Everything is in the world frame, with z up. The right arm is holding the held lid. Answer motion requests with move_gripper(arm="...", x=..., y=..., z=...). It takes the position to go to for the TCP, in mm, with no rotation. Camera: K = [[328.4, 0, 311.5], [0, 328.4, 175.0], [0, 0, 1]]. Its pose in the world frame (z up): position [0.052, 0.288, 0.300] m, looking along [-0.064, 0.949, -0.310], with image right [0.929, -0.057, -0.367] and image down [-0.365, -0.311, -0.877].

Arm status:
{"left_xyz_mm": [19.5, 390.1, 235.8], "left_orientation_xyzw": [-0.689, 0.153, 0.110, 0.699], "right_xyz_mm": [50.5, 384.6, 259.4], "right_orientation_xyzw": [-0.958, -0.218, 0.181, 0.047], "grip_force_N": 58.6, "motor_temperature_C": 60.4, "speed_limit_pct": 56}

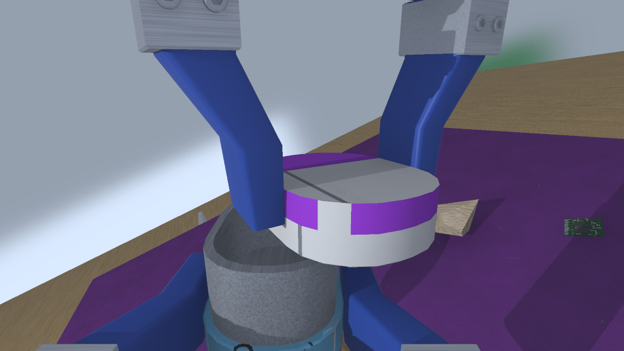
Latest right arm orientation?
[-0.958, -0.218, 0.181, 0.047]

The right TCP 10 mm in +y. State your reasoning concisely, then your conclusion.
Now at [50.5, 384.6, 259.4]
Move by [0.0, 10.0, 0.0]
x: 50.5 + 0.0 = 50.5
y: 384.6 + 10.0 = 394.6
z: 259.4 + 0.0 = 259.4
So: move_gripper(arm="right", x=50.5, y=394.6, z=259.4)
